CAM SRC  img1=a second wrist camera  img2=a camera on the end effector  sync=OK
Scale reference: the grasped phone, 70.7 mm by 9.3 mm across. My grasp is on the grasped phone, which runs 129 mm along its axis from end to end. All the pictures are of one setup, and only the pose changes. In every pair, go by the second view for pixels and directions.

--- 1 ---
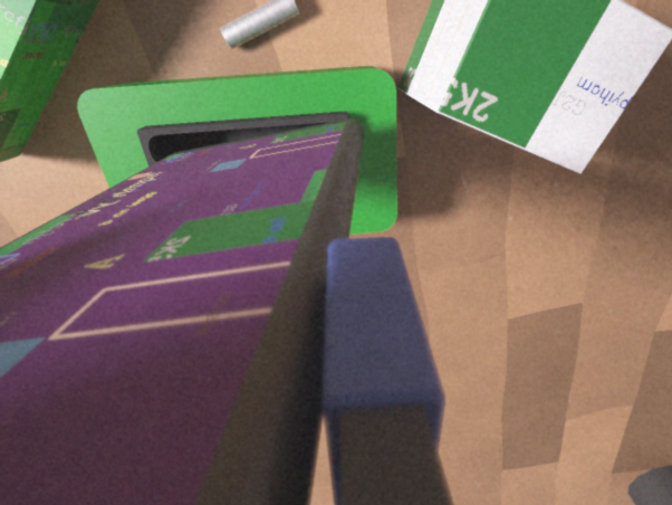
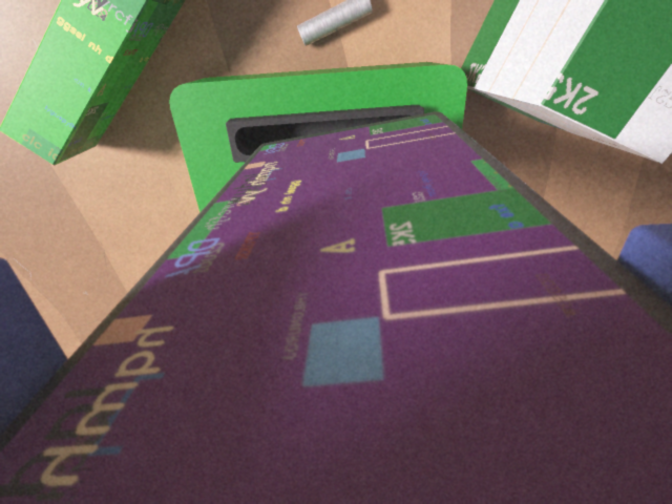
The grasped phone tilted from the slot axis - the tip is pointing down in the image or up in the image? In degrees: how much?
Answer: 1 degree up

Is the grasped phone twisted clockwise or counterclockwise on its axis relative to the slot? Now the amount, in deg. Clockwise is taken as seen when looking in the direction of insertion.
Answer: 7 degrees counterclockwise

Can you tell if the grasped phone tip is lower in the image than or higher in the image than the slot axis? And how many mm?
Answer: 0.3 mm higher
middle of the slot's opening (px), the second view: (326, 135)
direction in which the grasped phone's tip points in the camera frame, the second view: [0.05, -0.52, 0.86]
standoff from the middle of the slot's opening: 10.5 mm

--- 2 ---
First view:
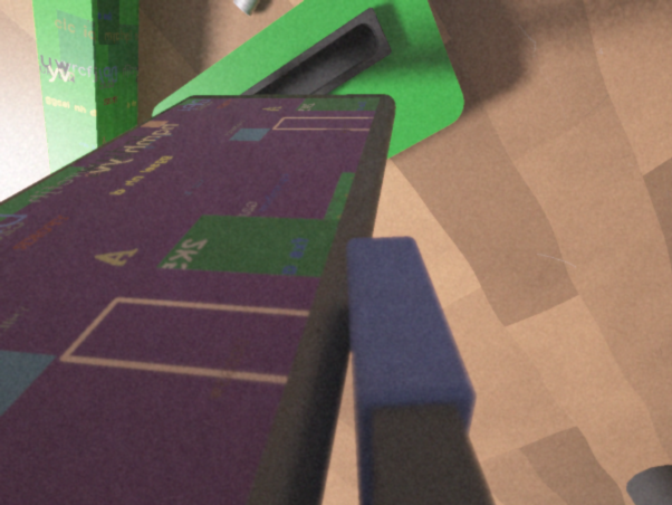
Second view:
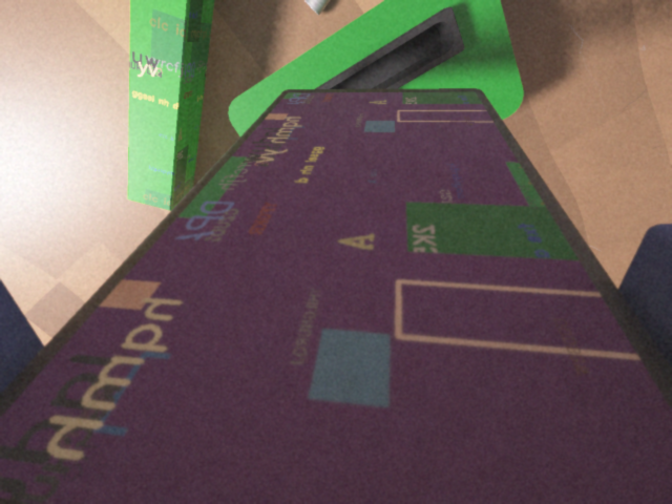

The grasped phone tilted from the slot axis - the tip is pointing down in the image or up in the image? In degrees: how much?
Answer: 8 degrees up

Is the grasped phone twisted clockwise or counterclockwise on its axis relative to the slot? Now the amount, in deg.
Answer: 27 degrees clockwise

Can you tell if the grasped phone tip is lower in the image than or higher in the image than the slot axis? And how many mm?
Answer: 3.7 mm lower
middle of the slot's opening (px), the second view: (367, 83)
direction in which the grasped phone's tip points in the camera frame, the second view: [0.14, -0.62, 0.77]
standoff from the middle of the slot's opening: 25.8 mm

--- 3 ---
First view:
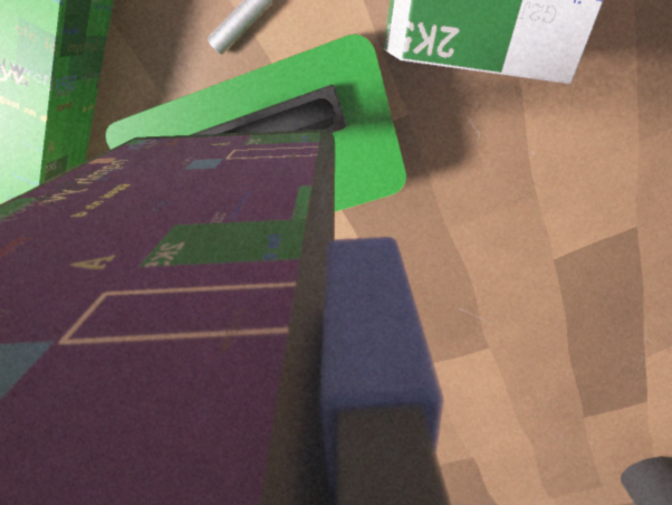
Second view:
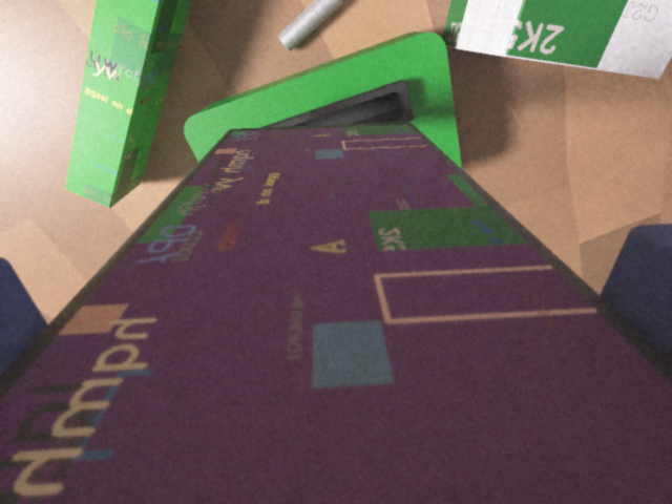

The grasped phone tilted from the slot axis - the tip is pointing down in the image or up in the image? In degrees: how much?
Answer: 1 degree down

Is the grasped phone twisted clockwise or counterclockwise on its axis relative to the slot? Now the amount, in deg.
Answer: 16 degrees clockwise

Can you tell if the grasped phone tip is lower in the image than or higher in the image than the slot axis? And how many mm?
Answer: 2.7 mm higher
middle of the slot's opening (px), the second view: (321, 130)
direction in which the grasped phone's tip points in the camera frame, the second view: [-0.05, -0.52, 0.85]
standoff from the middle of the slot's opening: 22.7 mm

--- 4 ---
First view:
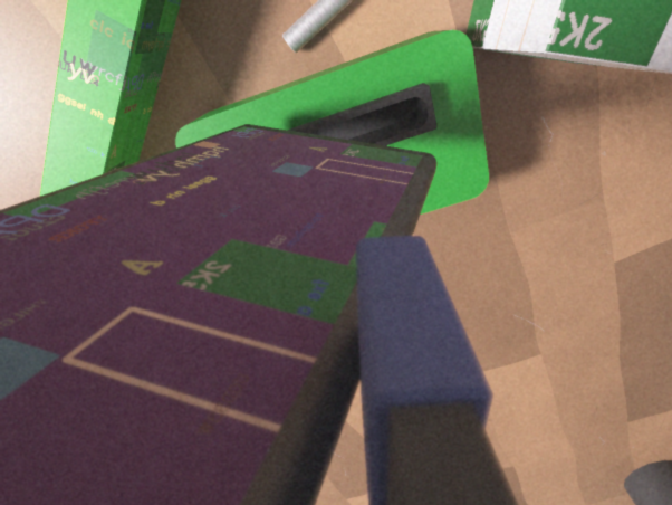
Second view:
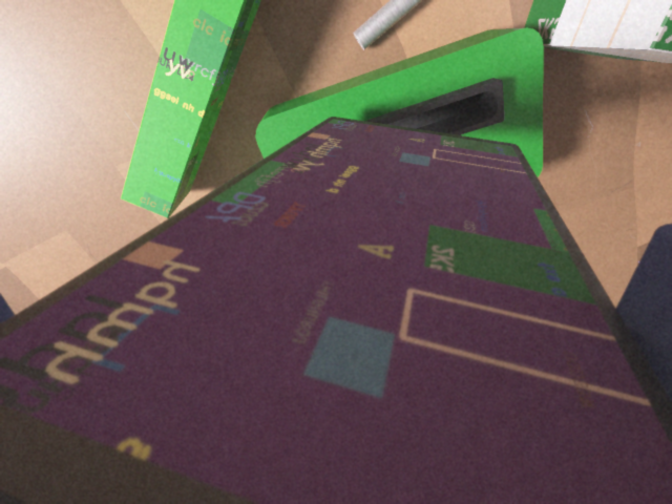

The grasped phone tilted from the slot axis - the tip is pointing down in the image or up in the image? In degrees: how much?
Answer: 0 degrees

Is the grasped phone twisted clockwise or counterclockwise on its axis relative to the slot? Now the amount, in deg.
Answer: 22 degrees clockwise

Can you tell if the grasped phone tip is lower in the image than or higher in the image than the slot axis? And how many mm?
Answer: 0.3 mm higher
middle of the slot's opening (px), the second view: (407, 132)
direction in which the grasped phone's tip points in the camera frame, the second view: [0.28, -0.50, 0.82]
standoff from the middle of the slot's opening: 16.3 mm
